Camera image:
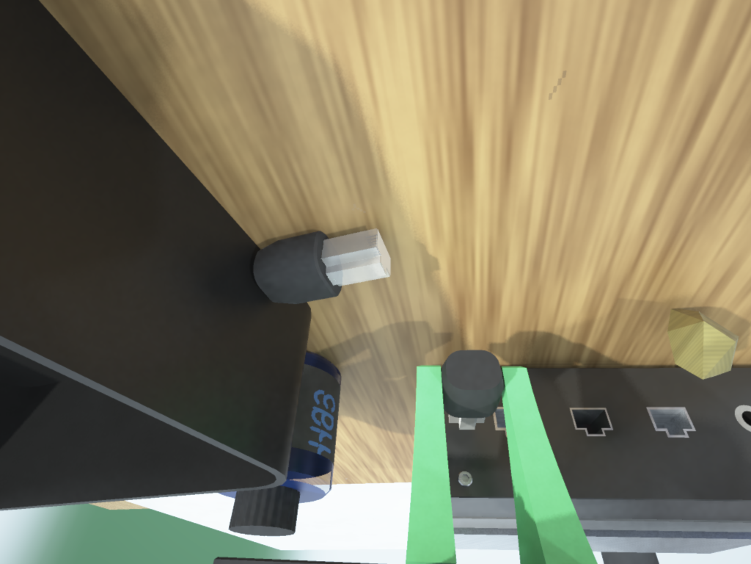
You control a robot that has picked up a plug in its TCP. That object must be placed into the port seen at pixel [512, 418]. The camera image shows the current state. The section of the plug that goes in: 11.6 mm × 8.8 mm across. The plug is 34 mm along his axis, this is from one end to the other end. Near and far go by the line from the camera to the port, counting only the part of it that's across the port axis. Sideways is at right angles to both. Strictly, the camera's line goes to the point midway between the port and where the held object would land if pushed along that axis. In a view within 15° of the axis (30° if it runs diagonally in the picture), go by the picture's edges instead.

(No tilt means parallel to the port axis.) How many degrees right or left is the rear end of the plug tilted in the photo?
2° left.
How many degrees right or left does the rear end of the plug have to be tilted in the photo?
2° right.
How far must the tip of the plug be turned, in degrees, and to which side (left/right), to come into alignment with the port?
2 degrees, left
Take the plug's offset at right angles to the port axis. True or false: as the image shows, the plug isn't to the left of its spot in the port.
False
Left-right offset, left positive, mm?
15.0 mm
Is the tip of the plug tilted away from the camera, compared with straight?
Yes
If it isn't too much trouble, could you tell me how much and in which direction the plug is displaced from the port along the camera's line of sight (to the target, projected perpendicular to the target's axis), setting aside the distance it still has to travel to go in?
10.7 mm toward the camera
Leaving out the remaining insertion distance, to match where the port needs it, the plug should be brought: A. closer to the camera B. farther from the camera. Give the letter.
B
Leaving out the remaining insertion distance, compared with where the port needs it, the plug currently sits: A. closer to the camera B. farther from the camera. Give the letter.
A
